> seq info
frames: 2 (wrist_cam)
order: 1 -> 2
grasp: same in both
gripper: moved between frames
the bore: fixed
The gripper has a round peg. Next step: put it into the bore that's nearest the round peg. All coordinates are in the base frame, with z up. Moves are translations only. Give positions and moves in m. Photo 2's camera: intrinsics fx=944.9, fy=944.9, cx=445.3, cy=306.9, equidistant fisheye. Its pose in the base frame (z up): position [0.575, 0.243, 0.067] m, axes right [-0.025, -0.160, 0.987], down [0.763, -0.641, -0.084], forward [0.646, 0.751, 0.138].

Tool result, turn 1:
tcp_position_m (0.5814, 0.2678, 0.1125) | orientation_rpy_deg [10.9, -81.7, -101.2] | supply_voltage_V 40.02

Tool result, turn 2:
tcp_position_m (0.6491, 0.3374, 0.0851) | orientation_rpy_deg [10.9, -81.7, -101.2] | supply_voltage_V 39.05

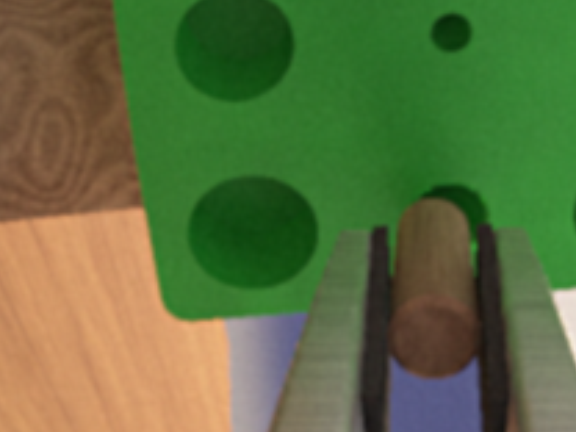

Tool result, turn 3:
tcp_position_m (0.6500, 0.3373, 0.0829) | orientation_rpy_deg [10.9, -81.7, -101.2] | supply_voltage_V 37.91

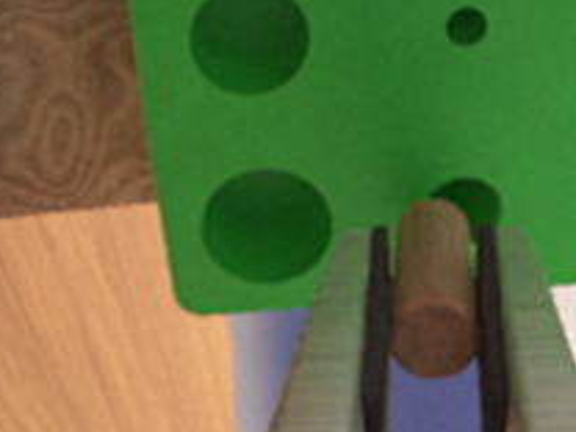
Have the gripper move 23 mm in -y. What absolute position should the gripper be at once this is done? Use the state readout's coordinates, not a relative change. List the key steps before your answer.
Now at (0.6500, 0.3373, 0.0829)
Move by (0.0000, -0.0230, 0.0000)
x: 0.6500 + 0.0000 = 0.6500
y: 0.3373 - 0.0230 = 0.3143
z: 0.0829 + 0.0000 = 0.0829
So: (0.6500, 0.3143, 0.0829)
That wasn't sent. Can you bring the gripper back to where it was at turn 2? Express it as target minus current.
(-0.0009, 0.0001, 0.0022)
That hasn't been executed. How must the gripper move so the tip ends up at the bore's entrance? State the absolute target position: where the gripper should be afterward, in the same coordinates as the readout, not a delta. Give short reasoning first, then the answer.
Now at (0.6500, 0.3373, 0.0829)
Move by (0.0005, 0.0048, 0.0055)
x: 0.6500 + 0.0005 = 0.6505
y: 0.3373 + 0.0048 = 0.3421
z: 0.0829 + 0.0055 = 0.0884
So: (0.6505, 0.3421, 0.0884)
